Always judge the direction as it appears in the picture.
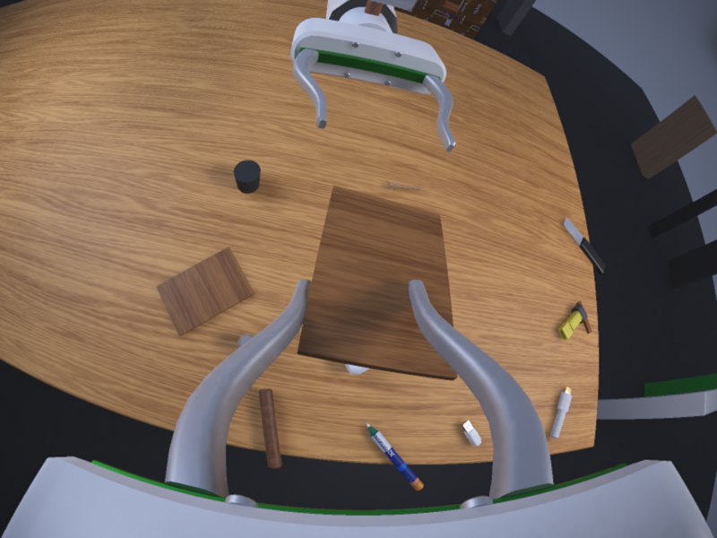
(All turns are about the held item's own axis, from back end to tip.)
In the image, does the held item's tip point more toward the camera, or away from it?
Away
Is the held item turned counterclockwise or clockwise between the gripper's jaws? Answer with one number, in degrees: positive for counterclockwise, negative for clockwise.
-15
